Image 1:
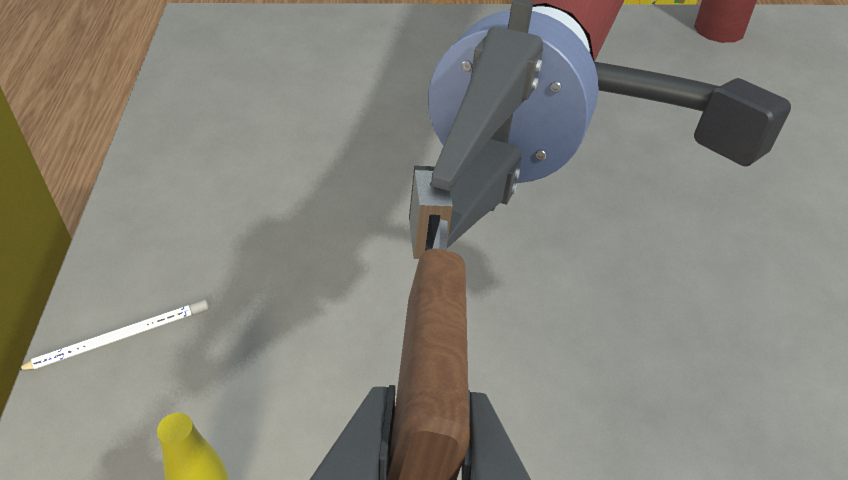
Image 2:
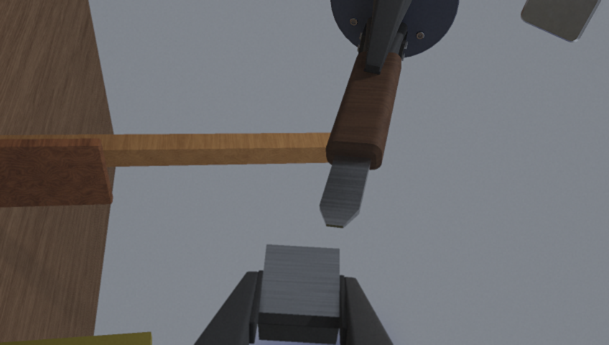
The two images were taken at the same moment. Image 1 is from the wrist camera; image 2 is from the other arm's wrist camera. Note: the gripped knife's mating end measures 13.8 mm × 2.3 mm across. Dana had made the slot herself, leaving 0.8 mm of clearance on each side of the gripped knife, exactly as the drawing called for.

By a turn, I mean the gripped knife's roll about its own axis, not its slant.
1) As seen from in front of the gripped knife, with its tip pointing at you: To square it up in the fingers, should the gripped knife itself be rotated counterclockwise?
No
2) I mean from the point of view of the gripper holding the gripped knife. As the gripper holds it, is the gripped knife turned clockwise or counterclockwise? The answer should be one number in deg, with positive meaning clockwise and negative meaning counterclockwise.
11
